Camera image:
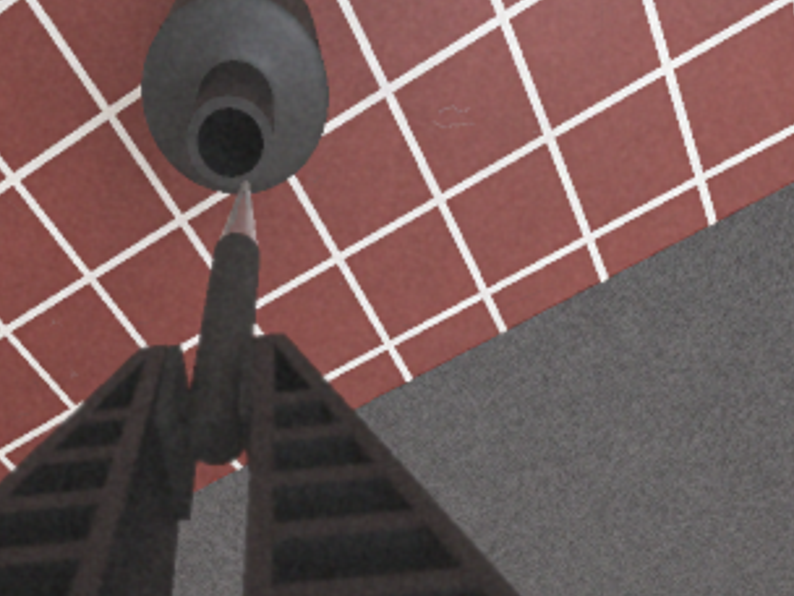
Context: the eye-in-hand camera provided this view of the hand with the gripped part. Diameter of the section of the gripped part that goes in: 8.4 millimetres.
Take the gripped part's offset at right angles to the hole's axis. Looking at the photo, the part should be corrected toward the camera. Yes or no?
Yes
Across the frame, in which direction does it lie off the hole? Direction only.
right
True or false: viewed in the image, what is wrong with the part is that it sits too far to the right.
True
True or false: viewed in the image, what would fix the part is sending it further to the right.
False
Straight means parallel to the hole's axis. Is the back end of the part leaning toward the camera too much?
No
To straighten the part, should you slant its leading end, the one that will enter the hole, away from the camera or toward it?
away
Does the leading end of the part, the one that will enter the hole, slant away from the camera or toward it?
toward
